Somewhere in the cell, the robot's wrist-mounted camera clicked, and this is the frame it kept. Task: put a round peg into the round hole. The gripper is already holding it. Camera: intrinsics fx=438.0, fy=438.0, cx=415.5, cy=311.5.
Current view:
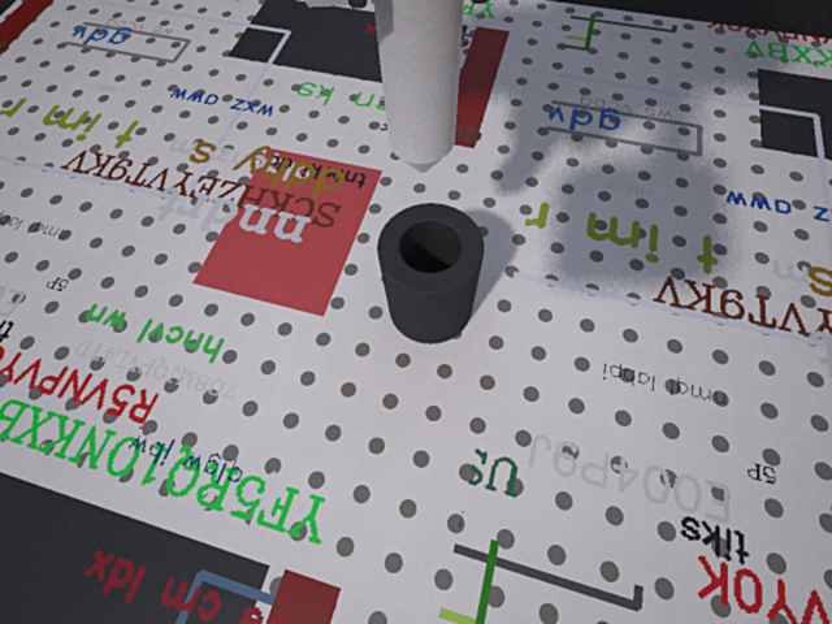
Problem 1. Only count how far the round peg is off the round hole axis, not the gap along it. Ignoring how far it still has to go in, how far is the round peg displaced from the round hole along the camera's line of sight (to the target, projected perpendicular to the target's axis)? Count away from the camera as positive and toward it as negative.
+4.0 mm
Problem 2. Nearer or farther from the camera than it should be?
farther
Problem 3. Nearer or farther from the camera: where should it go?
nearer
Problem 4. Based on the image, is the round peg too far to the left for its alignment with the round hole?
Yes
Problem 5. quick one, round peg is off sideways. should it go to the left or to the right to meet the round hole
to the right
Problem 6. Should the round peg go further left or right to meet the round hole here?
right
